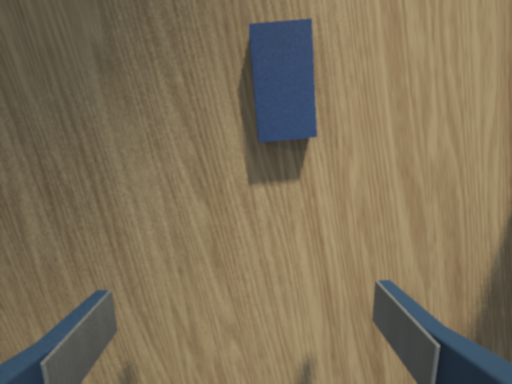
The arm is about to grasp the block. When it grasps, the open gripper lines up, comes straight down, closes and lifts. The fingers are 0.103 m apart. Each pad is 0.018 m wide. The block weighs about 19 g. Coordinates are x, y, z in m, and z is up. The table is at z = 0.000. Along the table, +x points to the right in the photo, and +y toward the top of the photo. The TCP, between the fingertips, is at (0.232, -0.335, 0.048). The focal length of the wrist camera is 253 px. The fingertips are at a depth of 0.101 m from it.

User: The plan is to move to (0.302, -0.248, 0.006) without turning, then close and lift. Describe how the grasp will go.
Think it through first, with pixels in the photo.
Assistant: Open fingertips: (283, 96) and (483, 94)
Their height above the table: 0.006 m
Way in: a finger hits the block at (284, 73).
Answer: A finger hits the block on the way in.
